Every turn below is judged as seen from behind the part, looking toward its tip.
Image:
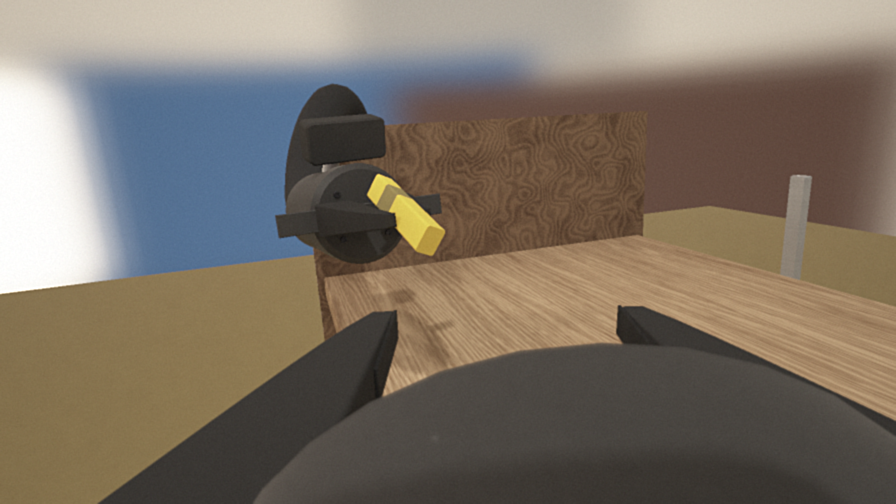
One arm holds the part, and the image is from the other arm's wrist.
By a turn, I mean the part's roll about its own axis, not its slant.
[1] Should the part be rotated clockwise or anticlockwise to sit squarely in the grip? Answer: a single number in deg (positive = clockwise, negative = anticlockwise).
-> 26
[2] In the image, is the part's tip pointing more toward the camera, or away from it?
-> Toward
